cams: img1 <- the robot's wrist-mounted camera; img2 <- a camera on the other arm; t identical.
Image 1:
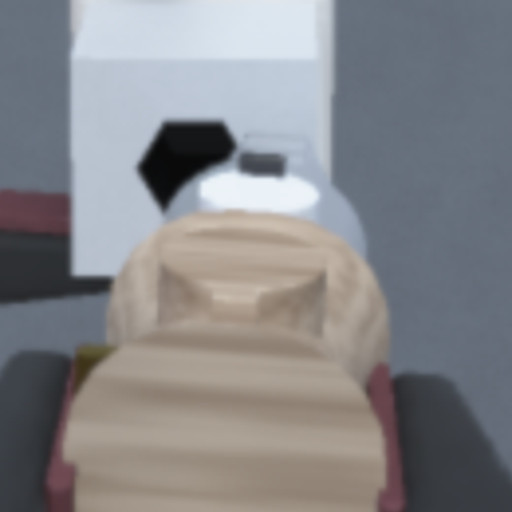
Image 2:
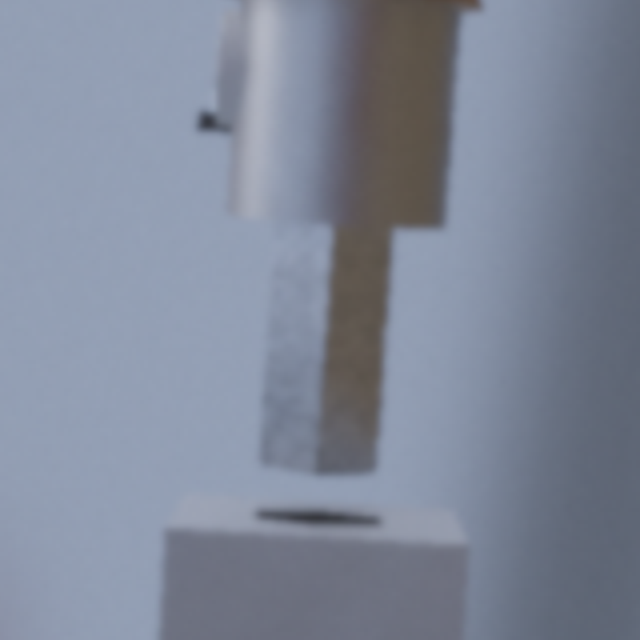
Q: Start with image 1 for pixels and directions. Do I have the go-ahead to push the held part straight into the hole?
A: Not yet. Tilt the held part's rear end 3.1° to the right, pivoting on its tip. Twist it 2.9° anticlockwise, as seen from its rear end. Move the held part 6 mm to the left and 1 mm away from the viewer. Then slide it straight in.
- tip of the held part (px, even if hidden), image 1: (275, 179)
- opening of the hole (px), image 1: (193, 169)
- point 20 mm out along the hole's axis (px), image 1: (182, 266)
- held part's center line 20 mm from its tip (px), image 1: (256, 282)
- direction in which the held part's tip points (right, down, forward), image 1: [0.09, -0.20, 0.98]
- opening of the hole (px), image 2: (318, 517)
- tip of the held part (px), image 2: (319, 466)
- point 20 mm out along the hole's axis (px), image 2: (337, 183)
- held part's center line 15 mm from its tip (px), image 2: (335, 226)
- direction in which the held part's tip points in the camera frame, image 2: [-0.07, 1.00, 0.06]
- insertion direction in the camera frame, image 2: [-0.06, 1.00, 0.01]
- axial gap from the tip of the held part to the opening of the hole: 3 mm
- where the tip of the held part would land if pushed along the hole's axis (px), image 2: (316, 506)
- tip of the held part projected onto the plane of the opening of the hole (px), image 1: (275, 168)
